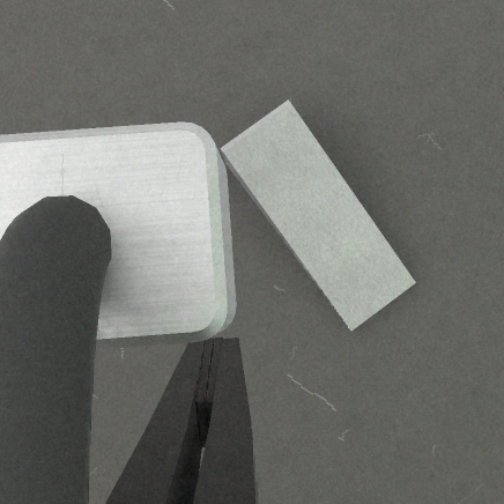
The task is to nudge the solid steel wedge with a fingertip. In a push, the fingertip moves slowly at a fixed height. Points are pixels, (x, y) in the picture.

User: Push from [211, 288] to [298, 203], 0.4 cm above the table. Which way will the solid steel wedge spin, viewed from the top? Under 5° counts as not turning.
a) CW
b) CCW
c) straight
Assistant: c
